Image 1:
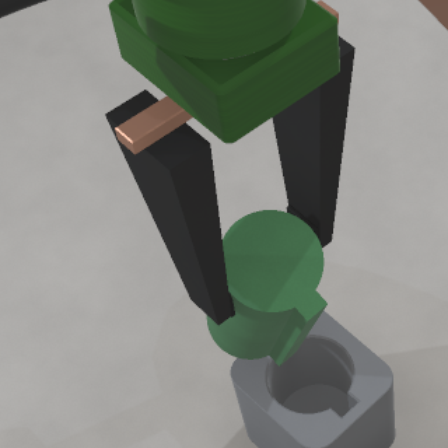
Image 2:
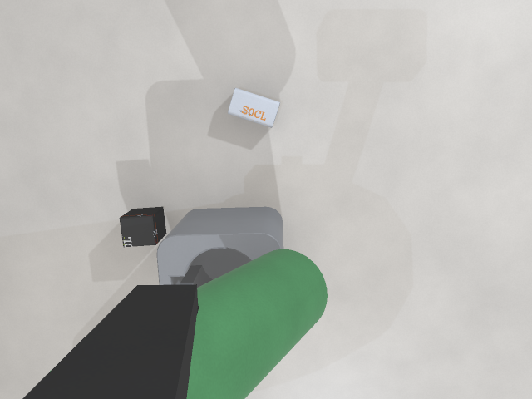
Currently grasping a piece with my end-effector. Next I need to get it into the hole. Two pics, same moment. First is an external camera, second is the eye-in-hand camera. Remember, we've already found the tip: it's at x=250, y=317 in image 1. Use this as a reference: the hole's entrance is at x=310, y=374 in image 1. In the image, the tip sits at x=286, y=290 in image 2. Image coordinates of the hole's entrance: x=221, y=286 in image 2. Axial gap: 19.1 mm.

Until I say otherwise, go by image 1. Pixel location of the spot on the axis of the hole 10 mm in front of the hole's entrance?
x=308, y=364
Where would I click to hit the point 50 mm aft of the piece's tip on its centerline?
x=258, y=295
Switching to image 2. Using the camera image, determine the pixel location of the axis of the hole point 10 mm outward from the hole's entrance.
x=219, y=293
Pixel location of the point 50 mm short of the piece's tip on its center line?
x=238, y=326
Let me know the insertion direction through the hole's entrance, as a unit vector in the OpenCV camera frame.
[0.04, -0.19, 0.98]
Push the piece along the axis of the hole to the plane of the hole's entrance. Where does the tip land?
x=286, y=276
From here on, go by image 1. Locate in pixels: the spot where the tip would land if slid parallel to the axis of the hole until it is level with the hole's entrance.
x=254, y=337
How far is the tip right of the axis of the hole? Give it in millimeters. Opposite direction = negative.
-22
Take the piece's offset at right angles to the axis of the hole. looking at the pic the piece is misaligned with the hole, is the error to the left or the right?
to the left
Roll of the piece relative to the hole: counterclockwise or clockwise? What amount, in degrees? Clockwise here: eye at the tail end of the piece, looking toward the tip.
Clockwise, 2°
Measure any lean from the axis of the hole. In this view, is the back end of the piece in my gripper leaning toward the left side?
No
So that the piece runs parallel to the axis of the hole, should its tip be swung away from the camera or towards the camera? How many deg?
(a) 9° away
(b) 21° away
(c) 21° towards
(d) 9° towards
c
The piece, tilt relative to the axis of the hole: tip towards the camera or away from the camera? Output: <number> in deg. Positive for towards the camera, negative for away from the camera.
-21
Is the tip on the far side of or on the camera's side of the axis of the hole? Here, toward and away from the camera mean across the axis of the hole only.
Far side
